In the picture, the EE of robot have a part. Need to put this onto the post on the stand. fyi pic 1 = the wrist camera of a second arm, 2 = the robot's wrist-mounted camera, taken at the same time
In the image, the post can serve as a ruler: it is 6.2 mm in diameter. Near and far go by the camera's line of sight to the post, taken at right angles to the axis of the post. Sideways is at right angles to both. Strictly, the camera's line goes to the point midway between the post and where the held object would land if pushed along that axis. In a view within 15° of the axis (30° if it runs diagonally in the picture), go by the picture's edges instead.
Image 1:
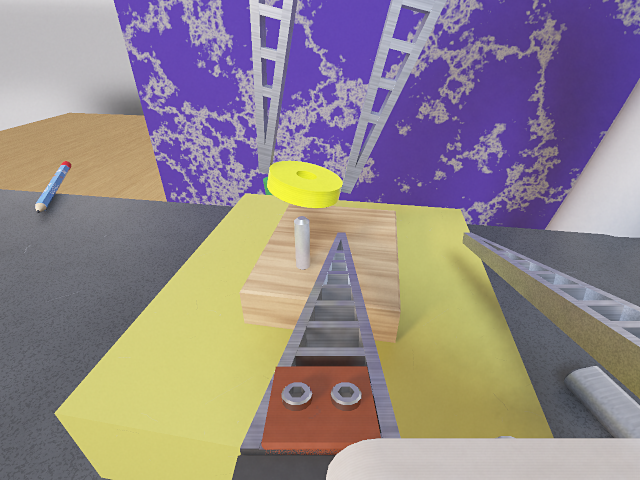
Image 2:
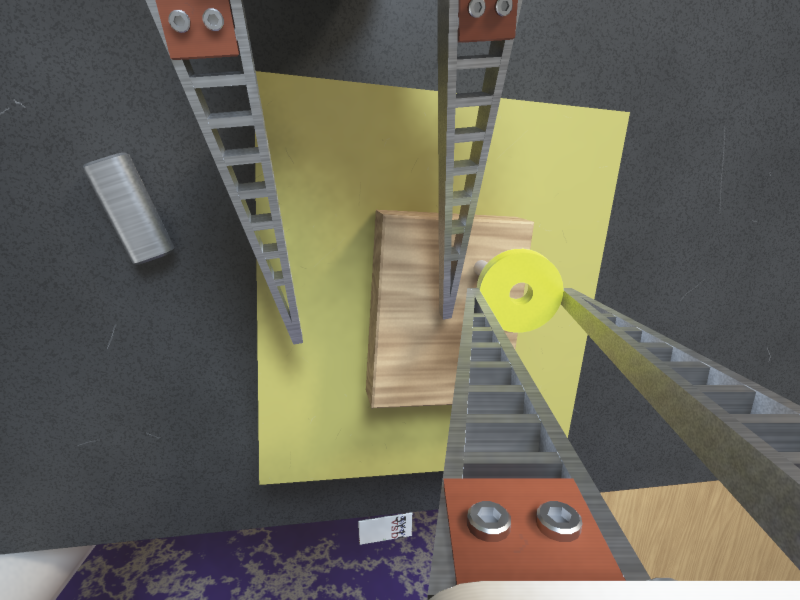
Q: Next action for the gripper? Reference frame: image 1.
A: Tilt the part's rear end 12° left, pivoting on its leading end. Shift the part 0.9 mm left and 1.1 mm away from the camera. Then guide it straight on.
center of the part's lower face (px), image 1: (303, 191)
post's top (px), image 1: (301, 218)
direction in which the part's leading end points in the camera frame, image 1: [-0.22, 0.83, 0.52]
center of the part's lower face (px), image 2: (516, 288)
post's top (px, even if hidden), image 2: (504, 281)
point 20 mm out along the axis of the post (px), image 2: (530, 297)
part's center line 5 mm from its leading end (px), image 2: (520, 292)
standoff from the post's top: 11.9 mm
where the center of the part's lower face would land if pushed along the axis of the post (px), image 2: (502, 279)
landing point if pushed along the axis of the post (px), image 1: (303, 219)
